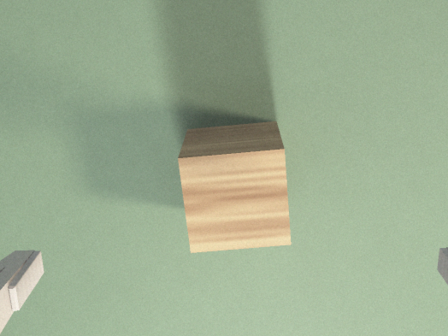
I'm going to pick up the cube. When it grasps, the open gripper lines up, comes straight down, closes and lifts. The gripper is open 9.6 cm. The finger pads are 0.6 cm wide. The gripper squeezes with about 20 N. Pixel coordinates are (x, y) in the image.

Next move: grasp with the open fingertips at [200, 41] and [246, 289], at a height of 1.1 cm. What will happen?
It's held firmly, and lifts cleanly.
